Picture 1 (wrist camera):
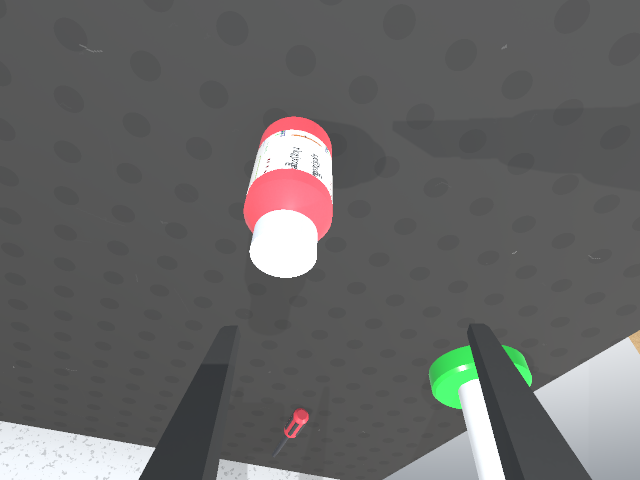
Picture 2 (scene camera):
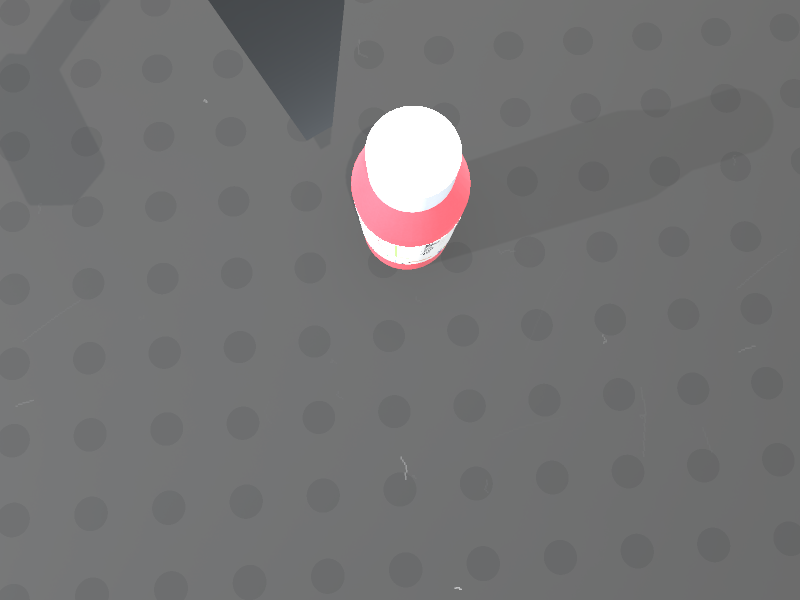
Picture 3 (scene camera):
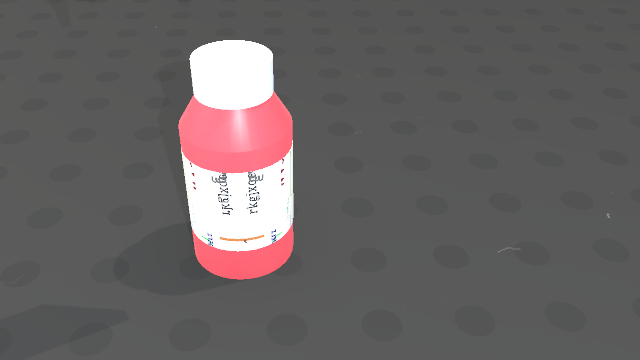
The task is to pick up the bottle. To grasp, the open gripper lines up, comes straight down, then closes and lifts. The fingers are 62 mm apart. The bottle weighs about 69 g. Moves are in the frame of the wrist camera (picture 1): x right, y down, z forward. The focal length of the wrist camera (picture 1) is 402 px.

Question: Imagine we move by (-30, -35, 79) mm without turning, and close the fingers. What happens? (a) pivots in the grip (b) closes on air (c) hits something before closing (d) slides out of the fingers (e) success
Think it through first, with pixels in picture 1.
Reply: Open fingertips: (208, 217) and (340, 215)
Their height above the table: 59 mm
Way in: clear.
The fingers overlap it by 26 mm from their tips.
Width at the pads: 40 mm
Once gripped, the pads press on it head-on.
Weight: about 69 g
Center of mass: (291, 188), 1 mm horizontally from the middle of where it's gripped
The pads can hold that.
Answer: e

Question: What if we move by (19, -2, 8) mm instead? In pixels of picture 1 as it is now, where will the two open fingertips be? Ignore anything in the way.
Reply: (308, 317) and (522, 315)

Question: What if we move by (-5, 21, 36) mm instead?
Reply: (244, 366) and (416, 365)

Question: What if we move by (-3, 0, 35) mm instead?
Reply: (250, 308) and (423, 306)
